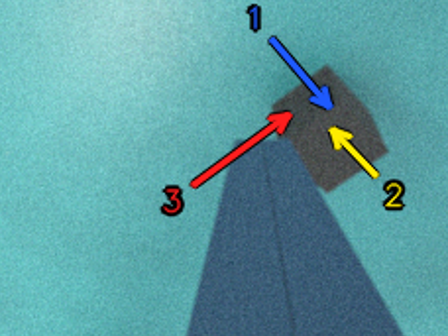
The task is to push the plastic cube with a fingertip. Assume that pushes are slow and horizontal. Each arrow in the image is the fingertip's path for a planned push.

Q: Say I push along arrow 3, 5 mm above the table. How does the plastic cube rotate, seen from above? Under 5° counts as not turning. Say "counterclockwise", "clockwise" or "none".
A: clockwise
